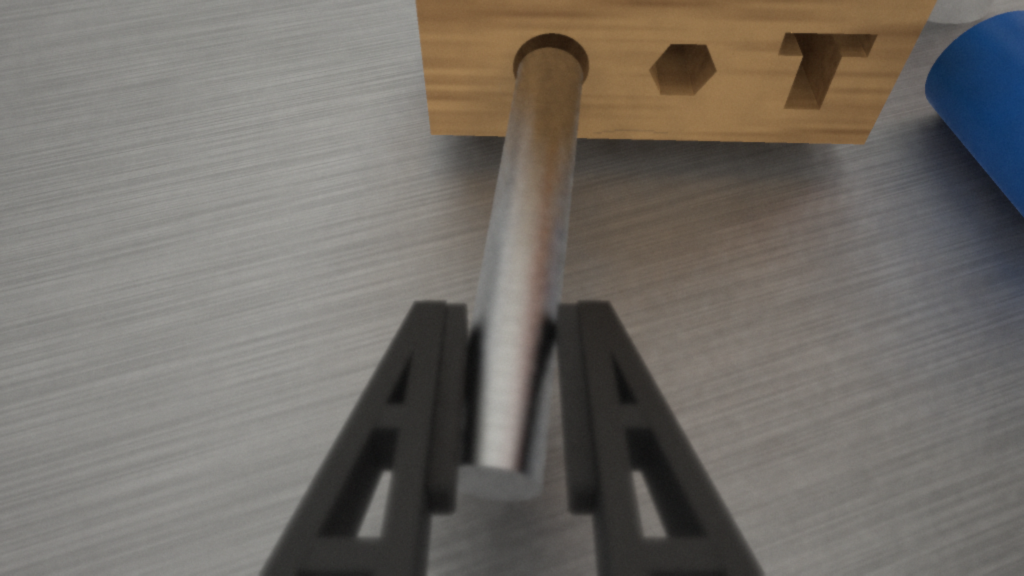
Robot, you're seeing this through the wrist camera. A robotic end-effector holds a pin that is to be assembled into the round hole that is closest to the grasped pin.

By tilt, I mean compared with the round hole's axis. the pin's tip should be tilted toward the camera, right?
no
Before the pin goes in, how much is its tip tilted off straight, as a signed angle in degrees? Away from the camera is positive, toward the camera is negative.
-3.7°
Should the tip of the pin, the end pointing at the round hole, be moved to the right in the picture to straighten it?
No
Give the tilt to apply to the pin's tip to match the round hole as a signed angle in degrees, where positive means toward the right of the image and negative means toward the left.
-5.1°
